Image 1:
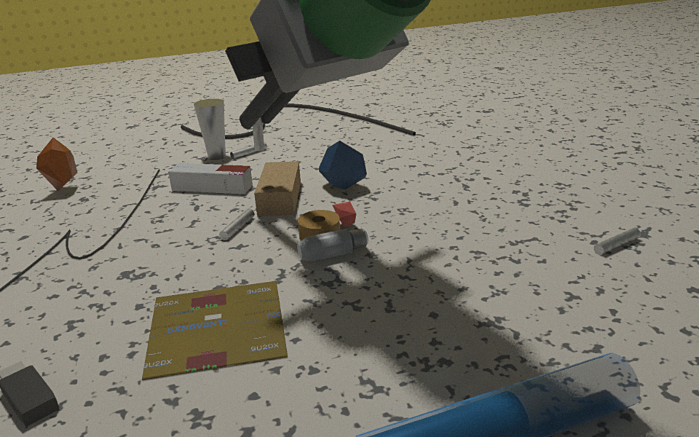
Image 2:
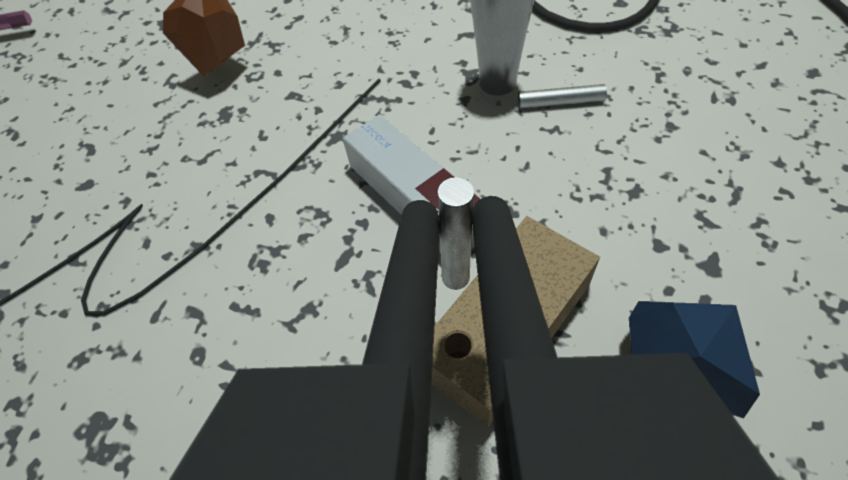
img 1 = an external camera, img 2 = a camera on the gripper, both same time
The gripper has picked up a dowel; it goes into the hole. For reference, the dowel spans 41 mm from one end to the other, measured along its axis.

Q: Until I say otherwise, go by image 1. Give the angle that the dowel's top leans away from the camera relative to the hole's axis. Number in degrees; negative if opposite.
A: 1
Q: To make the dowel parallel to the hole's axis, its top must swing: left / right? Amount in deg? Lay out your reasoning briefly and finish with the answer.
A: Lower end at (259, 149)
20 mm back along its center line: (257, 126)
If it were straight, that would be at (256, 126)
The difference has a component of 0.6 px right
At about 1.24 px/mm, that's 0.6 / 1.24 = 0.5 mm
Its top leans asin(0.5 / 20) = 1° that way, so its lower end points left
Answer: Left, 1°
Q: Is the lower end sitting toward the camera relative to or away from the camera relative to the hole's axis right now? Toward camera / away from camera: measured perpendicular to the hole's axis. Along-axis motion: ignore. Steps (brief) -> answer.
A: Image 1: lower end at (259, 149), hole at (268, 187)
Image 2: lower end at (455, 277), hole at (457, 344)
Let g be the gap along the axis, d the offset away from image 1's camera, and s the offset to the right in image 1
s ≈ -3.7 mm
In image 1 it looks 31.8 mm out along the axis: 0.92 g + 0.39 d = 31.8
In image 2 it looks 19.6 mm out along the axis: 0.38 g + 0.81 d - 0.46 s = 19.6
Solving: g = 31.5 mm, d = 7.3 mm
Answer: Away
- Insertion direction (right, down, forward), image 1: [0.04, 0.89, 0.45]
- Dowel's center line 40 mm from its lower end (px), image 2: (455, 194)
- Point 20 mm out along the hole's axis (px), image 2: (456, 319)
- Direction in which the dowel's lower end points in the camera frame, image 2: [0.05, 0.54, 0.84]
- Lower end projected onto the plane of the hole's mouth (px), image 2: (458, 321)
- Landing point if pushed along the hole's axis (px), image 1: (263, 184)
